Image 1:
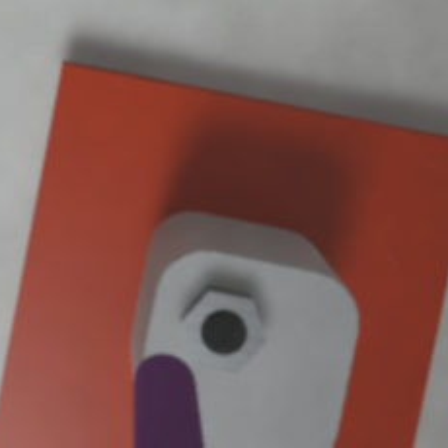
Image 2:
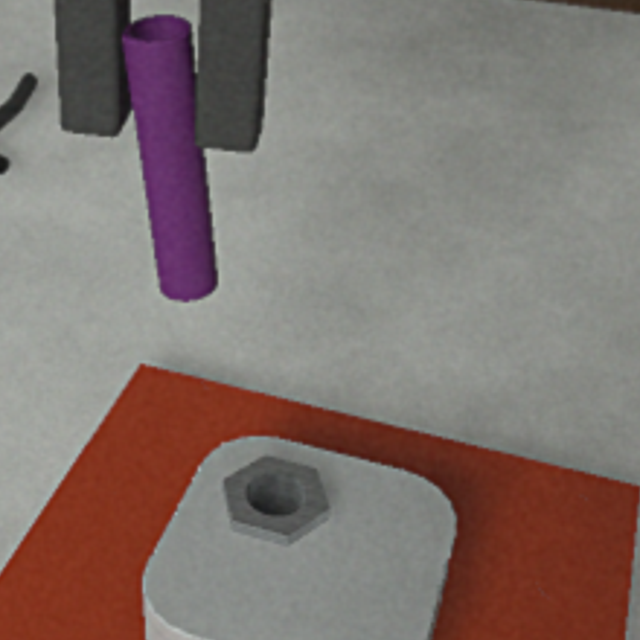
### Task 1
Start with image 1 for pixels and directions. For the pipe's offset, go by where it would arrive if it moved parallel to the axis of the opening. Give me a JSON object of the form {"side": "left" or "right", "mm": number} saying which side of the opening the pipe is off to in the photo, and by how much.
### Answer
{"side": "left", "mm": 14.1}

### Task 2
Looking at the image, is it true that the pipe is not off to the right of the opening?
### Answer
Yes

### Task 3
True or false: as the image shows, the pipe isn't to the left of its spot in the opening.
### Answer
False

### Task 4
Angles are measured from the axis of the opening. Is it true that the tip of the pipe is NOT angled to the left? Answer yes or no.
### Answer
yes

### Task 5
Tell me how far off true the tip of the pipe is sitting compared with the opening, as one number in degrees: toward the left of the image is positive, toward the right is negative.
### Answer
-5°

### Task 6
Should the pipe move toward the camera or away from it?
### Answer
away

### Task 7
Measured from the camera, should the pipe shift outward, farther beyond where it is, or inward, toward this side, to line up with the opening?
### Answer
Outward

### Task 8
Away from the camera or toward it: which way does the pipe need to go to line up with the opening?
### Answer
away
